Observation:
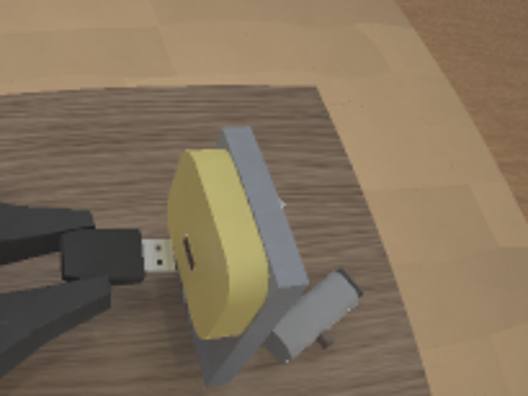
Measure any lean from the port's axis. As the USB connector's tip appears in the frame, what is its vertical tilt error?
Tip tilted down
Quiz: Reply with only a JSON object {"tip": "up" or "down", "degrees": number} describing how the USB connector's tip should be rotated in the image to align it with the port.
{"tip": "up", "degrees": 6}
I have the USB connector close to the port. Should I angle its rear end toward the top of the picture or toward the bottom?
Bottom
